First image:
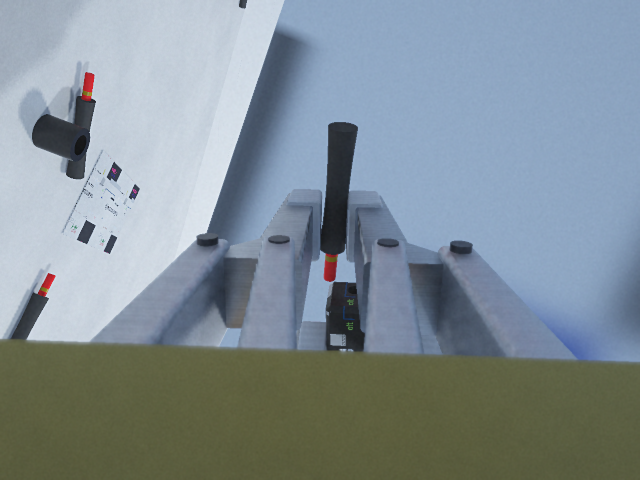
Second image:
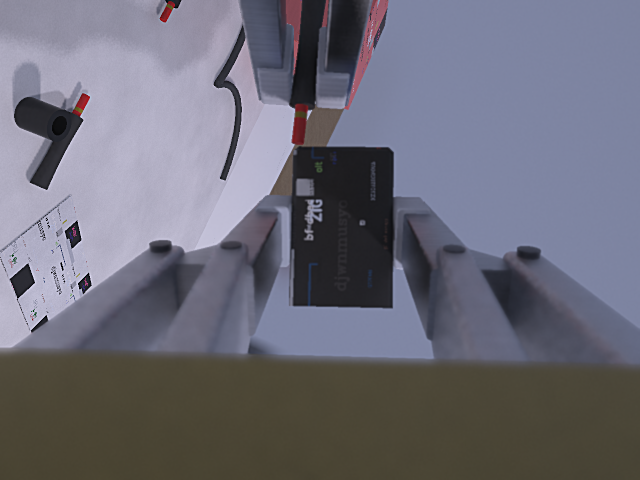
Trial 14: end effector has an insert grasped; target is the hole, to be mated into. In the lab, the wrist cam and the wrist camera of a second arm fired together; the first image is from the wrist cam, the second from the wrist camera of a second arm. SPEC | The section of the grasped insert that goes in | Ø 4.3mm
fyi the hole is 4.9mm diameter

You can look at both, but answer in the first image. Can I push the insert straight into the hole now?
No. Swing the insert's tail end 5 deg left and 2 deg away from the camera, pivoting on its tip. Move the insert 8.8 mm right and 1.4 mm toward the camera. Then push it straight in.
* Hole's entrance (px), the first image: (354, 290)
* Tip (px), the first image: (329, 278)
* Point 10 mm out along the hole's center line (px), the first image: (354, 266)
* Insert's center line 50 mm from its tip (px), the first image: (341, 143)
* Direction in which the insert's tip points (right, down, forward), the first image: [-0.06, 0.85, 0.53]
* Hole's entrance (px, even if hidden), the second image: (323, 154)
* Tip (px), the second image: (297, 143)
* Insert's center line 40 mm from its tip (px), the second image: (310, 28)
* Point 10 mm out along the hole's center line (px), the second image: (324, 125)
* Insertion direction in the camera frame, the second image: [-0.02, 0.99, -0.10]
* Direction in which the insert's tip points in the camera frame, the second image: [-0.11, 0.99, -0.06]
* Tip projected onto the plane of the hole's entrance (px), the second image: (297, 155)
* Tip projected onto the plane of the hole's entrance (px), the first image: (329, 287)
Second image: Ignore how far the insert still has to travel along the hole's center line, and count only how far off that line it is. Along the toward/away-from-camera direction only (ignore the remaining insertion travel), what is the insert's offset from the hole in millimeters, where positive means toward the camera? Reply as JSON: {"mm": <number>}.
{"mm": -1.4}
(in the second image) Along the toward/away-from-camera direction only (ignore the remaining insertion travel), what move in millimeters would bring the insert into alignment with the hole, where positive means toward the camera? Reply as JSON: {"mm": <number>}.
{"mm": 1.4}
